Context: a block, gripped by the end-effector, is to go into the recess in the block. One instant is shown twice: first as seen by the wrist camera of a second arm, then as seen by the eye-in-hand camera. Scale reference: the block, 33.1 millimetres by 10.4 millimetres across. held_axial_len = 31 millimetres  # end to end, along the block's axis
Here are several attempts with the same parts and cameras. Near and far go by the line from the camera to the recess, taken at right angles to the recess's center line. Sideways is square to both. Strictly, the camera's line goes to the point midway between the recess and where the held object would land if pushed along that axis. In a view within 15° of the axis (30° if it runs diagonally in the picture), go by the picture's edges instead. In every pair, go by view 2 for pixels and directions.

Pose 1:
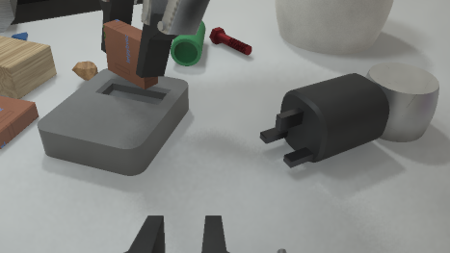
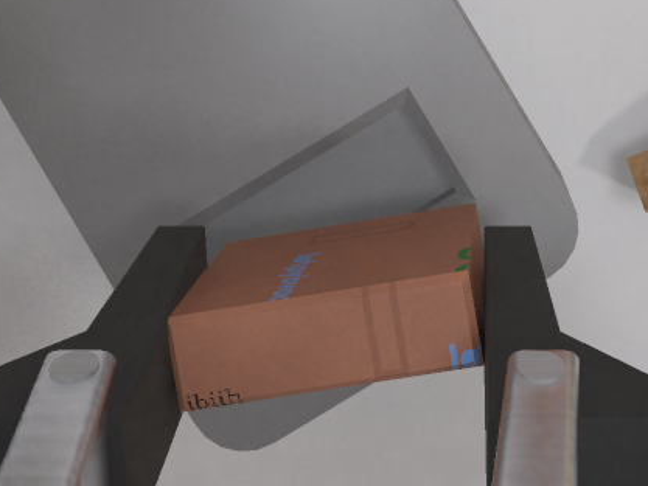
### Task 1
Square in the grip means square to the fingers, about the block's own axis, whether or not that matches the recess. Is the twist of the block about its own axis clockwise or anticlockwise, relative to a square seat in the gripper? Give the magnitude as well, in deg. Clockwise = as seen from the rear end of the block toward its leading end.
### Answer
10° anticlockwise

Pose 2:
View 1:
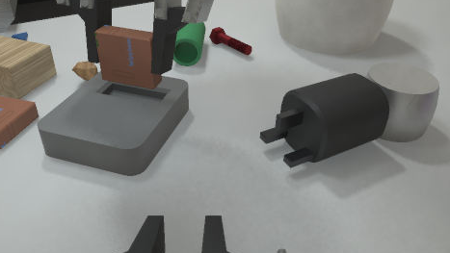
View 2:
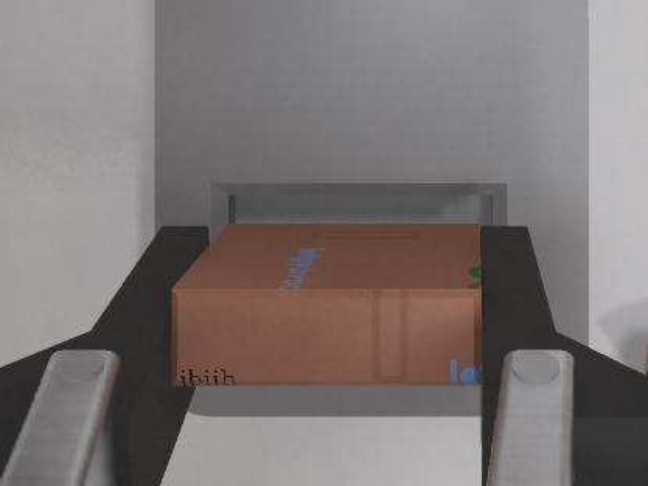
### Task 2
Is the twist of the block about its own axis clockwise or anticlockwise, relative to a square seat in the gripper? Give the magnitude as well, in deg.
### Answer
0°

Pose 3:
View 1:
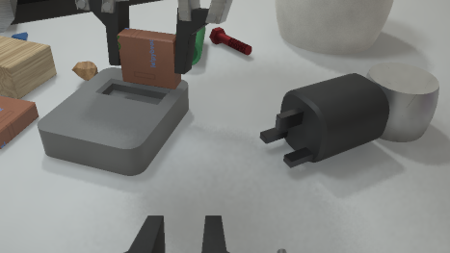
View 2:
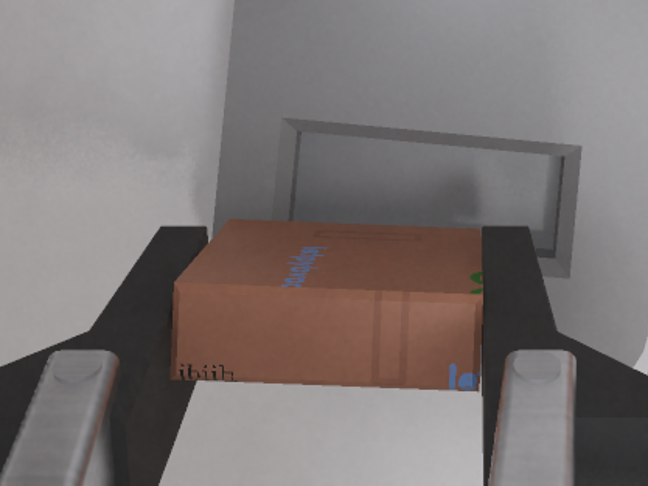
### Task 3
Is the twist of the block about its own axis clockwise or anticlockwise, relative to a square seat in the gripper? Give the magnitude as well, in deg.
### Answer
2° clockwise

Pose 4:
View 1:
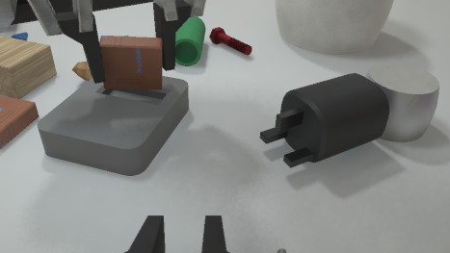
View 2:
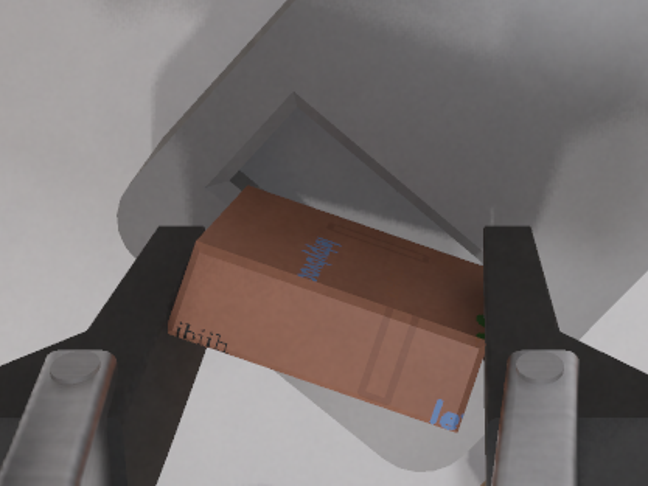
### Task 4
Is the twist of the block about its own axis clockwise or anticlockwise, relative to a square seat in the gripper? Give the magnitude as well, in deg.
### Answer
19° clockwise
